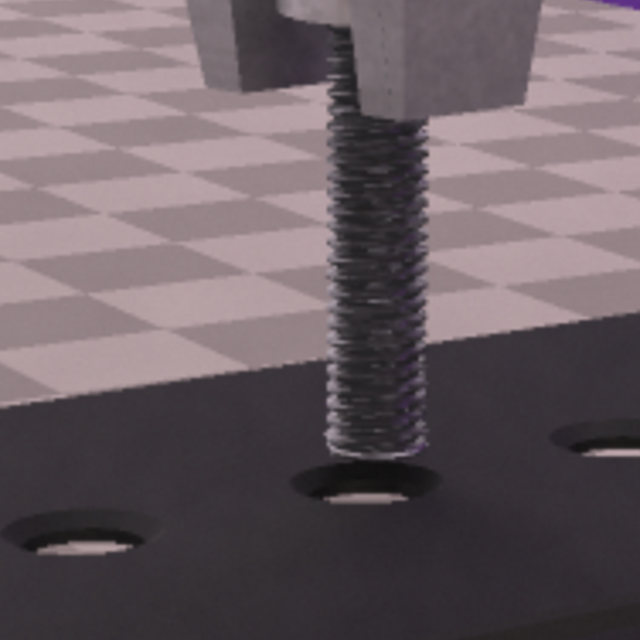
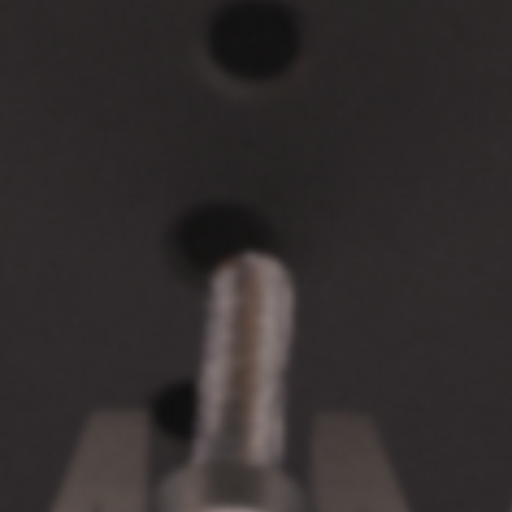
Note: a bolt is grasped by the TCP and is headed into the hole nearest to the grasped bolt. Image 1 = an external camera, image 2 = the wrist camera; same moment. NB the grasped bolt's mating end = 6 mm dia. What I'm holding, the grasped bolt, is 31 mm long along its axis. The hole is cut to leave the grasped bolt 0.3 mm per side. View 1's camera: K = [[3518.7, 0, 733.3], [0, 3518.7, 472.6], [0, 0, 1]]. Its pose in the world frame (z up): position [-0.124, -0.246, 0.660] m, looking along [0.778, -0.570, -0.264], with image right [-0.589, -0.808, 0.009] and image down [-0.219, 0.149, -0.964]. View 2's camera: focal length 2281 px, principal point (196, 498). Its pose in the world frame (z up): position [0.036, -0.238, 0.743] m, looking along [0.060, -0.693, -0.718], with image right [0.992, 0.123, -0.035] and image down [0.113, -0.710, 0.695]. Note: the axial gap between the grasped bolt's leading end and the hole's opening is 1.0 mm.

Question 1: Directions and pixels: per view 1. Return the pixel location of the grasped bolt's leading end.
(376, 449)

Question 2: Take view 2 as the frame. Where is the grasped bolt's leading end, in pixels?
(252, 284)

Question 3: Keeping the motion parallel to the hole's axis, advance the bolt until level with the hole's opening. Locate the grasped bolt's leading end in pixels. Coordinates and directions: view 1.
(376, 465)

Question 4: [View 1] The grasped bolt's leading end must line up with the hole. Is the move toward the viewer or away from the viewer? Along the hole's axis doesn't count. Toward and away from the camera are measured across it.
toward

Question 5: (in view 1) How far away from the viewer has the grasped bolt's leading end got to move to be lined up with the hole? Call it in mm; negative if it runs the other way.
-3.5

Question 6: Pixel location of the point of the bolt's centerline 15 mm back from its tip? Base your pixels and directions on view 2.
(240, 415)

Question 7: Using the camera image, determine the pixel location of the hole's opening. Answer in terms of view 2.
(220, 248)

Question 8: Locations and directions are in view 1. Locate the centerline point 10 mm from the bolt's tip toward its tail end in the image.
(377, 282)

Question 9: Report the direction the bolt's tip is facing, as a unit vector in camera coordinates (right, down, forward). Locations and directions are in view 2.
[0.07, -0.69, 0.72]

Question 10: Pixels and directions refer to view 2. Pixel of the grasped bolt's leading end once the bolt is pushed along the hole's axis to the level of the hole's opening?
(252, 275)

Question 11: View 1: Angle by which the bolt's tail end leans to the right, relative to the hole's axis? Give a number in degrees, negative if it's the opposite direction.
1

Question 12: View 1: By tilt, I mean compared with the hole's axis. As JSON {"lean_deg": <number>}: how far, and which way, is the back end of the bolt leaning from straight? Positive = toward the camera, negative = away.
{"lean_deg": 2}

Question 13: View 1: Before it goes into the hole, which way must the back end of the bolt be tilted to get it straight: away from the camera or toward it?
The back end must be tilted 2° away from the camera.

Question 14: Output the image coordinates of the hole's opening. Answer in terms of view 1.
(366, 481)
